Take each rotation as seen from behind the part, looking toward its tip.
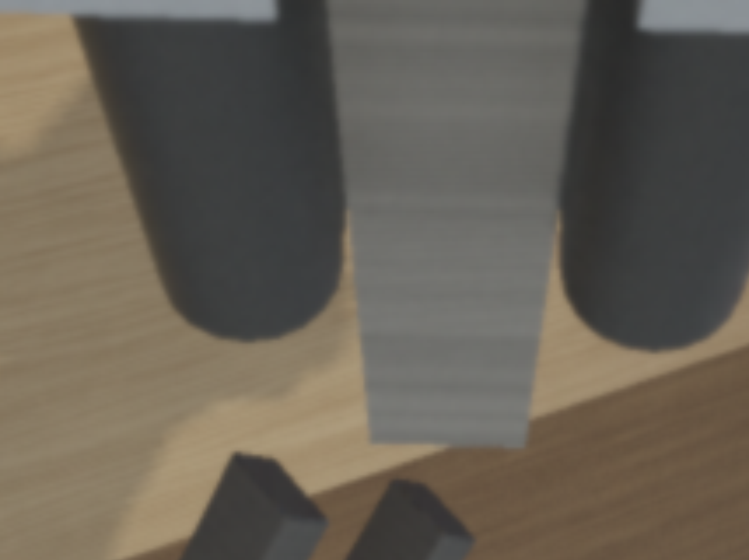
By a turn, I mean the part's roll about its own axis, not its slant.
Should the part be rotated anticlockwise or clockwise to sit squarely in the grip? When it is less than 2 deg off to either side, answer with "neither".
neither
